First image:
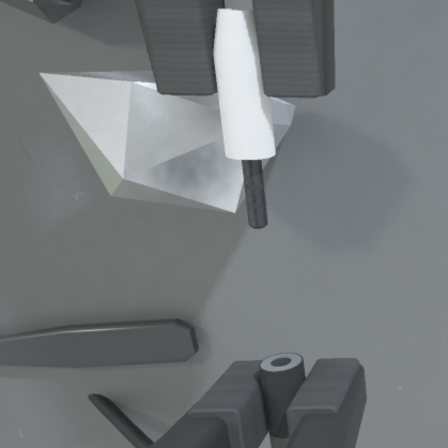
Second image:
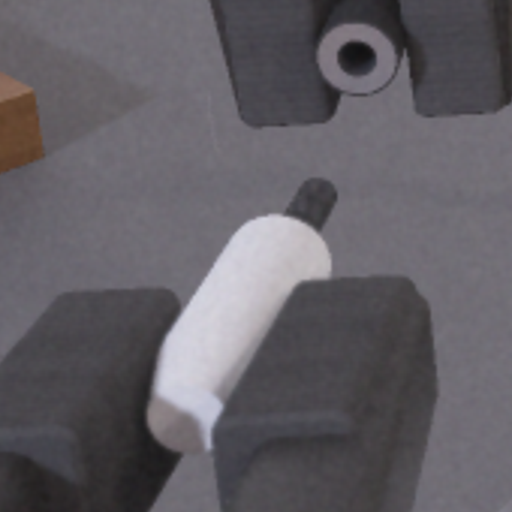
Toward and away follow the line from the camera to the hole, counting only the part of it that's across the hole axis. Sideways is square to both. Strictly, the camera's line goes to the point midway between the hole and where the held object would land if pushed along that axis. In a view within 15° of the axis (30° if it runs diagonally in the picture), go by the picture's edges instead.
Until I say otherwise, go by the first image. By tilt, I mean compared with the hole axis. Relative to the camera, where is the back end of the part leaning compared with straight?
Toward the camera
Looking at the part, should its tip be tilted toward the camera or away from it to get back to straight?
toward
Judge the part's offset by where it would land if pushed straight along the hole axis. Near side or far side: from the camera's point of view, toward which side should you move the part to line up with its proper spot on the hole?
Near side
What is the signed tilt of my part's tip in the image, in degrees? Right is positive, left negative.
-2°
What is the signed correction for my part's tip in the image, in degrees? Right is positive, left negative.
2°
